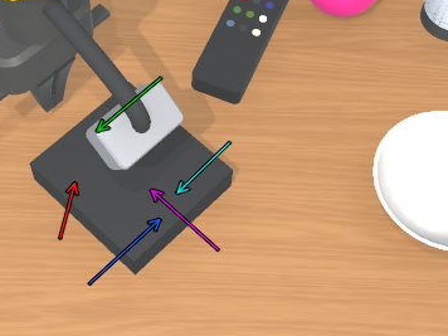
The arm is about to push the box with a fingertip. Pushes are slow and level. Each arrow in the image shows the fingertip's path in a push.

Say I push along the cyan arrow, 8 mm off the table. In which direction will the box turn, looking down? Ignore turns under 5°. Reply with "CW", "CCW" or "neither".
CW
